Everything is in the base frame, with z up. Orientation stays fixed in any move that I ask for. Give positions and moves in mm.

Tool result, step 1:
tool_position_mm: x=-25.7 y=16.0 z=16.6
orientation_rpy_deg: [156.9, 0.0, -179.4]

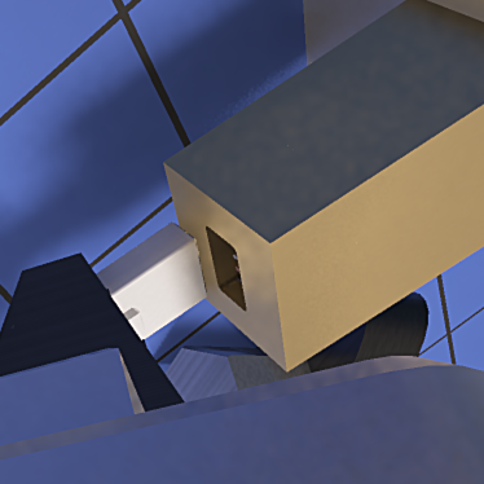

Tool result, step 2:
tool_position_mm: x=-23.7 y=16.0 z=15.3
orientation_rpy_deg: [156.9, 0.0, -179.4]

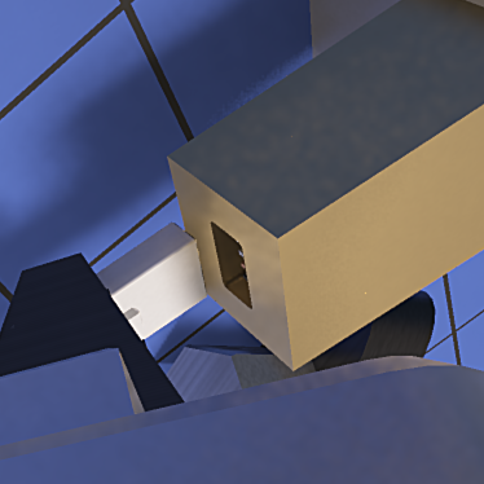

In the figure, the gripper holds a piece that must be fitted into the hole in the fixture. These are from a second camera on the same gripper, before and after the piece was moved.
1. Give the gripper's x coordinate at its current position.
-23.7 mm
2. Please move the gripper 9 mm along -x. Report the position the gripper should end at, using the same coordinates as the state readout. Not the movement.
x=-32.7 y=16.0 z=15.3
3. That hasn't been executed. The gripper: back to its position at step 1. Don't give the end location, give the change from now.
x=-2.0 y=0.0 z=1.3
